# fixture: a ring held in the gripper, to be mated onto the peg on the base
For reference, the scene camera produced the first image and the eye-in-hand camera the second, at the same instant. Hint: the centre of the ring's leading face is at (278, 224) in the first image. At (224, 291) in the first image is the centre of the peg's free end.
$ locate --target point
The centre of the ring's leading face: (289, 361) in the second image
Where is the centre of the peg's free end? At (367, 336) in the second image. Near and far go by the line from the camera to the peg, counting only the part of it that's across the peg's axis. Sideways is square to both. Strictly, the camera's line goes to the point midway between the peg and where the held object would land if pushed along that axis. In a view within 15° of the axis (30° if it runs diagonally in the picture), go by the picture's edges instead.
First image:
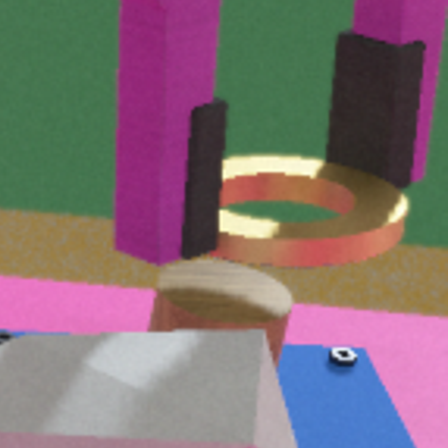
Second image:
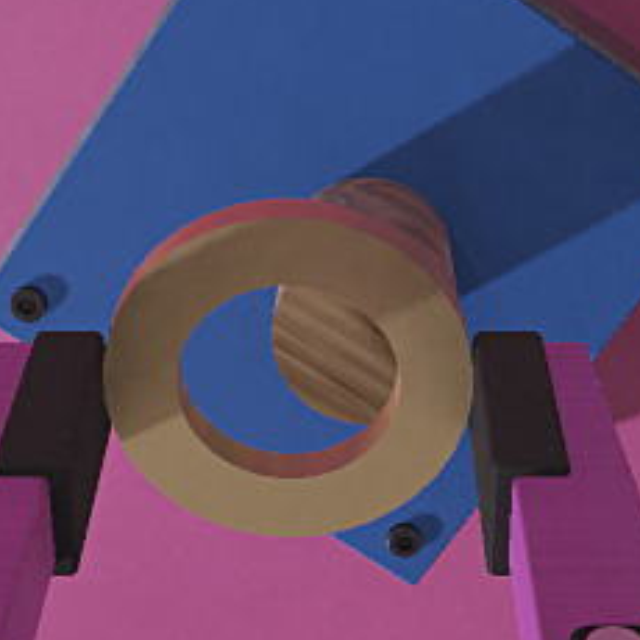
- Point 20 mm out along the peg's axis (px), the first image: (249, 181)
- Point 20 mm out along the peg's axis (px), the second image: (367, 407)
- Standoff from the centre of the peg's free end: 10.7 mm
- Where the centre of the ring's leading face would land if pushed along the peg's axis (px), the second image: (293, 326)
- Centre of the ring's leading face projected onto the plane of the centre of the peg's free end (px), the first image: (265, 283)

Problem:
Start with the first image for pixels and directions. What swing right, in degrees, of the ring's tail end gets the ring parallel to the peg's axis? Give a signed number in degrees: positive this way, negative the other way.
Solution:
7

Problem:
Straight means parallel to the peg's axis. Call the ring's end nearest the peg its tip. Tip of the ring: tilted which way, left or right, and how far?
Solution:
7° to the right

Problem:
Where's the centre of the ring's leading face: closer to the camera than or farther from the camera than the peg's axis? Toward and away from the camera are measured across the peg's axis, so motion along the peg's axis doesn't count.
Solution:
Farther

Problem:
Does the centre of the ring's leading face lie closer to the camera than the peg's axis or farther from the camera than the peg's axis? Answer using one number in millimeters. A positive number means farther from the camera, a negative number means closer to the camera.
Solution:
5.8

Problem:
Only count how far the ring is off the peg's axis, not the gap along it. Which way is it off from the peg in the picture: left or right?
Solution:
Right

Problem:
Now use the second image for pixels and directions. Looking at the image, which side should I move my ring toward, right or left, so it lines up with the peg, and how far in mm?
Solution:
Right, 8.2 mm

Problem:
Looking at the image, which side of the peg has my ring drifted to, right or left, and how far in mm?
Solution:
Left, 8.2 mm
